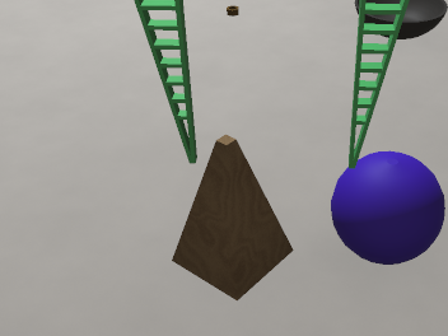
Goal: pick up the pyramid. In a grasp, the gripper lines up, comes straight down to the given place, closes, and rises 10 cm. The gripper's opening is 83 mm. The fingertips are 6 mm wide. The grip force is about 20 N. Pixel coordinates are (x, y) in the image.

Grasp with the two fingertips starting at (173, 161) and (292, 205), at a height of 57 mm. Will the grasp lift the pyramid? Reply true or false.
true
